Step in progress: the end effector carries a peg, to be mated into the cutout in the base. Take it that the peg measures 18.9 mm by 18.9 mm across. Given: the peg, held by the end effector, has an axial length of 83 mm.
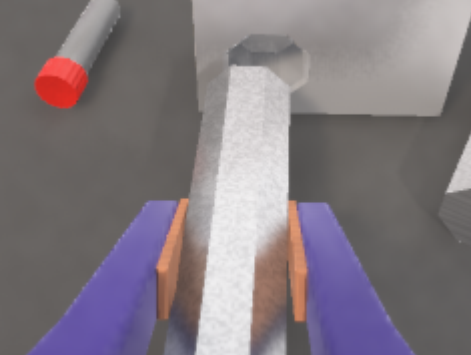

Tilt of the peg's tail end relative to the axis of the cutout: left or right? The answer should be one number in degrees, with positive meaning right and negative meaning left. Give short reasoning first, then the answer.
Tip at x=248, y=98
50 mm back along its center line: x=232, y=280
If it were straight, that would be at x=244, y=290
The difference has a component of 11.1 px left
At about 5.58 px/mm, that's 11.1 / 5.58 = 2.0 mm
Its tail end leans asin(2.0 / 50) = 2° that way, so its tip points right
=> -2

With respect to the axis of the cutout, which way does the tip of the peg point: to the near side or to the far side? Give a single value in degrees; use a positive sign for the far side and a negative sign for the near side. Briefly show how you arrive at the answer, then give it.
Tip at x=248, y=98
50 mm back along its center line: x=232, y=280
If it were straight, that would be at x=244, y=290
The difference has a component of 8.8 px to the near side
At about 2.91 px/mm, that's 8.8 / 2.91 = 3.0 mm
Its tail end leans asin(3.0 / 50) = 3° that way, so its tip points to the far side
=> 3

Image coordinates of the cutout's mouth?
x=266, y=67

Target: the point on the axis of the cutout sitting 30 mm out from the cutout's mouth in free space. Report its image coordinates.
x=266, y=159

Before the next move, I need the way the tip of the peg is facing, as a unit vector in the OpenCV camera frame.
[0.05, -0.66, 0.75]

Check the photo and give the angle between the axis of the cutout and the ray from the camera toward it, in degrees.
41°

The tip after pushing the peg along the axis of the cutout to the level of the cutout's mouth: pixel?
x=249, y=65
